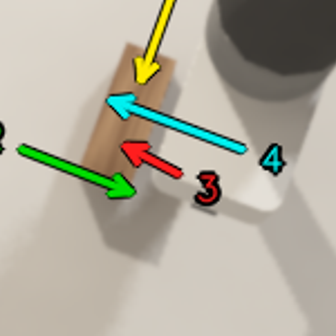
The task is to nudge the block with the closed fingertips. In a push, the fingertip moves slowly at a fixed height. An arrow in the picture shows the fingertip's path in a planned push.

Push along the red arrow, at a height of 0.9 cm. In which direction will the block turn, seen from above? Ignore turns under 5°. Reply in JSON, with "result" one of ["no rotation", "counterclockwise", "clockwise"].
{"result": "clockwise"}
